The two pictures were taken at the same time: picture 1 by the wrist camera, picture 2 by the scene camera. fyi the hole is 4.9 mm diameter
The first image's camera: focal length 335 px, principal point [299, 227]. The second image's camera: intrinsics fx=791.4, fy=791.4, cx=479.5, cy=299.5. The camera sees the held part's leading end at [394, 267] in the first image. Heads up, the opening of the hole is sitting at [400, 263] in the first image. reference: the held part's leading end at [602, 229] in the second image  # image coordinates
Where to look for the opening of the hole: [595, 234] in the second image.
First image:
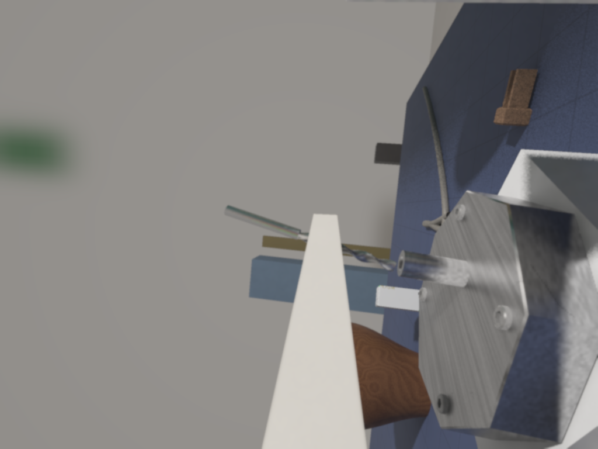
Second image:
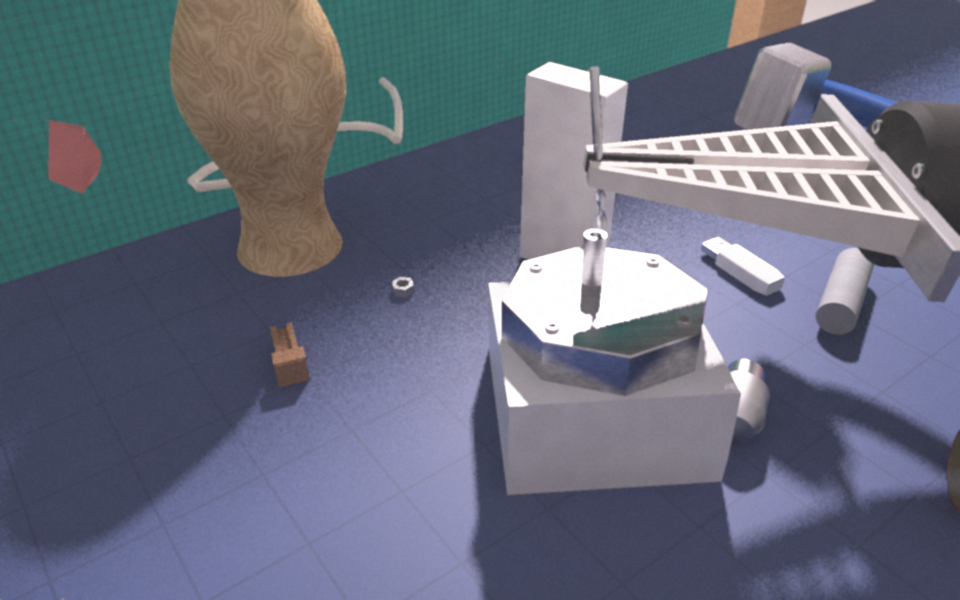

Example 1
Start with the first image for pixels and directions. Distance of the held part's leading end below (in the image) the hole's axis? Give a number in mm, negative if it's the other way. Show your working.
Leading end at [394, 267], hole at [400, 263]
Gap along the axis ≈ 2.2 mm
Pushed straight in, it lands at [401, 268]
Its miss has a component of 4.9 px toward the bottom of the picture
Scale that way ≈ 3.1 px/mm
Offset = 4.9 / 3.1 = 1.6 mm
Final answer: 1.6

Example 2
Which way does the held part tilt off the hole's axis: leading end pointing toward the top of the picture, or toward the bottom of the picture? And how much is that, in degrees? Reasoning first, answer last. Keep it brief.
Leading end at [394, 267]
50 mm back along its center line: [249, 217]
If it were straight, that would be at [243, 240]
The difference has a component of 23.3 px toward the top of the picture
At about 3.0 px/mm, that's 23.3 / 3.0 = 7.8 mm
Its rear end leans asin(7.8 / 50) = 9° that way, so its leading end points toward the bottom of the picture
Final answer: 9° down

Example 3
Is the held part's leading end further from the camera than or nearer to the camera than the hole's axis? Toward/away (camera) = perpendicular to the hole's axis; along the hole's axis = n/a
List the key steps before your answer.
The first image: leading end at [394, 267], hole at [400, 263]
The second image: leading end at [602, 229], hole at [595, 234]
Let g be the gap along the axis, d the offset away from the first image's camera, and s the offset downward in the first image
s ≈ 1.6 mm
In the first image it looks 1.8 mm out along the axis: 0.97 g + 0.22 d = 1.8
In the second image it looks 2.3 mm across the axis (right is positive): -0.6 d + 0.8 s = 2.3
Solving: g = 2.2 mm, d = -1.7 mm
Final answer: nearer

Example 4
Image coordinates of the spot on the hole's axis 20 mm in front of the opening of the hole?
[340, 252]

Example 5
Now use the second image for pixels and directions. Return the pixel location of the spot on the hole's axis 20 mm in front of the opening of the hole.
[599, 185]

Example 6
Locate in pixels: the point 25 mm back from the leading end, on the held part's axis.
[598, 163]

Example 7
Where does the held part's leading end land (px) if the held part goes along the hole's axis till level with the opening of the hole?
[601, 234]

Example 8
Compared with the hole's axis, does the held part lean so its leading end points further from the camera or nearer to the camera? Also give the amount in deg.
6° nearer

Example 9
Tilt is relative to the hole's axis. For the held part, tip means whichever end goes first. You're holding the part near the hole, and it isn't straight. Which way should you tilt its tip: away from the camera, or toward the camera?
away
